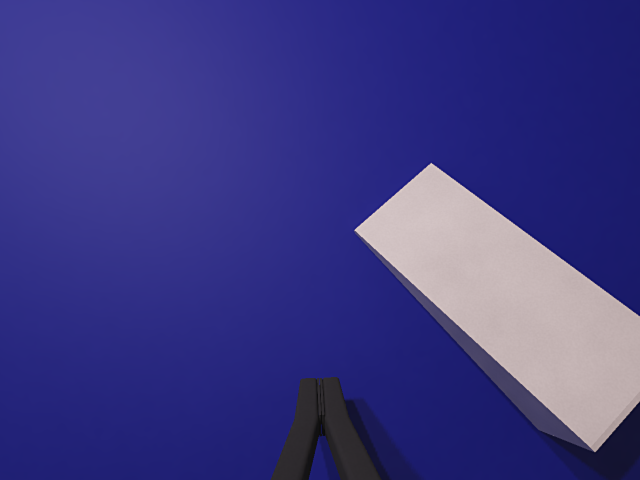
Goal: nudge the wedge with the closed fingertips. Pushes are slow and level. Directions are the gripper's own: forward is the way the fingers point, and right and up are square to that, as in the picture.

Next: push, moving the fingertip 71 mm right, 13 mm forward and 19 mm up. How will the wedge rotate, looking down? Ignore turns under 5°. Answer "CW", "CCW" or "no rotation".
no rotation
